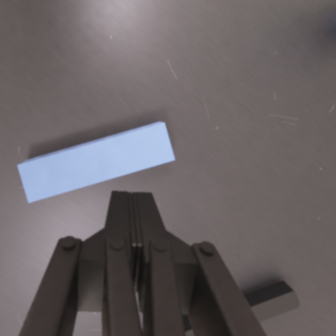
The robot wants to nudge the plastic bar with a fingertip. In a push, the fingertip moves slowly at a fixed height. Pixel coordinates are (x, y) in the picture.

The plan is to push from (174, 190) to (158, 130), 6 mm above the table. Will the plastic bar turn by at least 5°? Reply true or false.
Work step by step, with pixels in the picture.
In the picture, it goes mostly up.
The center of mass is at (98, 159).
The push's line passes right of the center of mass.
Pushing up, right of the center of mass, turns it counterclockwise.
Answer: true
